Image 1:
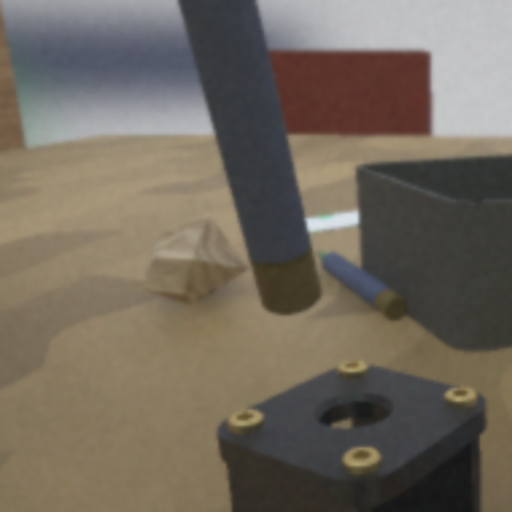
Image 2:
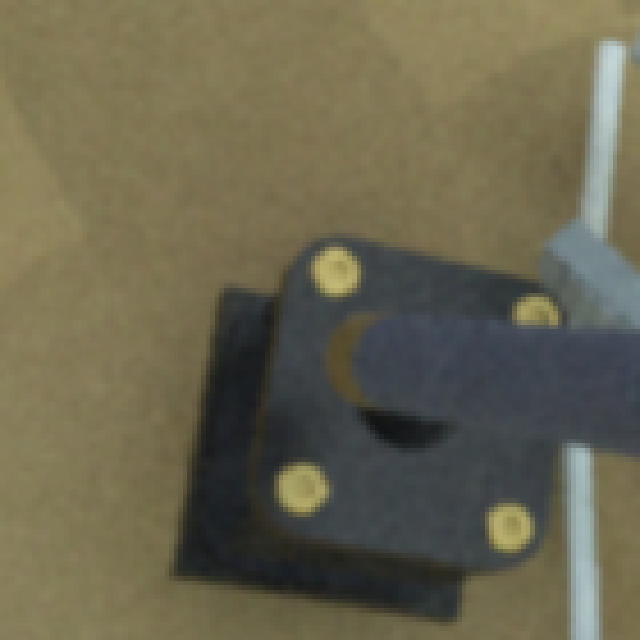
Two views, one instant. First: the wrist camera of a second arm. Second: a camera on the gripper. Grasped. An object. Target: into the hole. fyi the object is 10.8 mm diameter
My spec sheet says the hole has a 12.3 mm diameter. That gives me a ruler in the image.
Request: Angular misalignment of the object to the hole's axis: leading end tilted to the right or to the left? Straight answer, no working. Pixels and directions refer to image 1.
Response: Right

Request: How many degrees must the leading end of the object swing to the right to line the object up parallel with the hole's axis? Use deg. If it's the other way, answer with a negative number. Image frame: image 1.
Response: -7

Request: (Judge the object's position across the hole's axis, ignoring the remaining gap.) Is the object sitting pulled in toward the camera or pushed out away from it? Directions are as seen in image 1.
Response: Pushed out away from the camera, 6.1 mm.

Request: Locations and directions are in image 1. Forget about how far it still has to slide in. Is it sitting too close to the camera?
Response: No

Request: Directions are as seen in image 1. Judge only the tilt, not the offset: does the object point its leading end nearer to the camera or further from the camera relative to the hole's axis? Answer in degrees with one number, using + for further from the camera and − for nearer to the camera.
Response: 13

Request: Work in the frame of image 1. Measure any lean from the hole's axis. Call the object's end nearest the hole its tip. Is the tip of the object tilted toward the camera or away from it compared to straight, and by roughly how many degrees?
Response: Away from the camera, 13°
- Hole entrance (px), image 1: [354, 409]
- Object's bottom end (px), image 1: [293, 301]
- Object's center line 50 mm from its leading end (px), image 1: [221, 15]
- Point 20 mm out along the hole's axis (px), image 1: [347, 306]
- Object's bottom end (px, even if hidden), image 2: [368, 359]
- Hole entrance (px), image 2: [409, 393]
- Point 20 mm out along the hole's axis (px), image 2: [460, 358]
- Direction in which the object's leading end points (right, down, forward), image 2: [-0.46, -0.03, 0.89]
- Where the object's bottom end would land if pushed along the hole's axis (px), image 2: [322, 394]
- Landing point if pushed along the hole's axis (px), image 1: [301, 401]

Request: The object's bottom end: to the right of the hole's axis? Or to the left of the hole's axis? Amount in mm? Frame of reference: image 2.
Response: Left, 11.1 mm

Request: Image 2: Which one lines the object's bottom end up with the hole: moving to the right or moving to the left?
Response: Right
